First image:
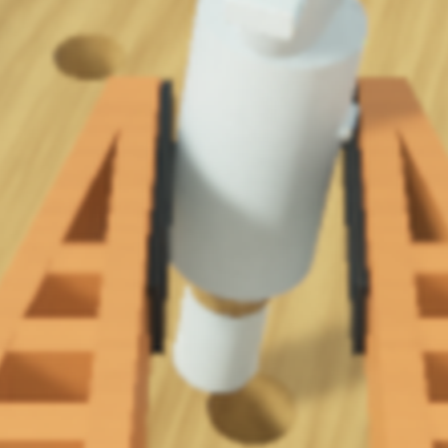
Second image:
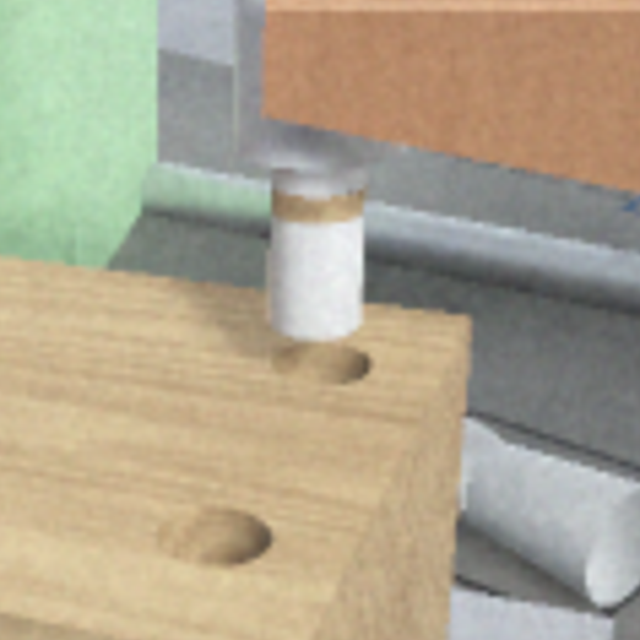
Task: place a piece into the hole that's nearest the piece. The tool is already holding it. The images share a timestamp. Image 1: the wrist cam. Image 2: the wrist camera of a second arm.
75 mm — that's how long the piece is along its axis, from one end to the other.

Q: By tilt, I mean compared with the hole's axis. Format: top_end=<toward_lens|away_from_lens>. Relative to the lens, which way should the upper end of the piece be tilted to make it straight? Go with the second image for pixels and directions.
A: top_end=toward_lens
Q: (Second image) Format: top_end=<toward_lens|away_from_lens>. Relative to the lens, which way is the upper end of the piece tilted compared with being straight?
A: top_end=away_from_lens
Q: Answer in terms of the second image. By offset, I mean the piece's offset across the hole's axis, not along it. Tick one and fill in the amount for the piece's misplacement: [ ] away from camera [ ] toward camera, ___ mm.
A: Toward camera, 3.4 mm
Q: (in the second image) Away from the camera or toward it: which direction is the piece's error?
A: Toward the camera.
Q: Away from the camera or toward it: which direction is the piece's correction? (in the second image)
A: Away from the camera.
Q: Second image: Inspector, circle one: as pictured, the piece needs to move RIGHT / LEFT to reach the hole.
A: Right
